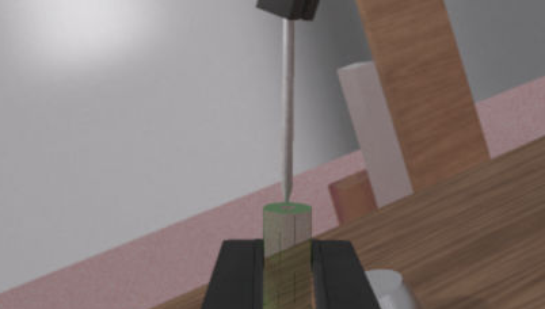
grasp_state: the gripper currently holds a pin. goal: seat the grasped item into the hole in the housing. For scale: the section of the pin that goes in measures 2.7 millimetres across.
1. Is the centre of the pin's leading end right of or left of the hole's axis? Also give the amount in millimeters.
0.2 mm left
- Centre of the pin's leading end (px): (286, 204)
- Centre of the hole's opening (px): (287, 207)
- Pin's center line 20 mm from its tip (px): (287, 118)
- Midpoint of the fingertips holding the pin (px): (284, 14)
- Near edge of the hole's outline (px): (287, 209)
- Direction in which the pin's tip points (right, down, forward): [-0.01, 1.00, -0.01]
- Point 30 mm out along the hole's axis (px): (289, 79)
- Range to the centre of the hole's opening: 18.8 cm
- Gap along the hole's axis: 0.9 mm
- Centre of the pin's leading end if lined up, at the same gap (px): (287, 203)
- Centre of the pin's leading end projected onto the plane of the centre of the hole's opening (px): (286, 207)
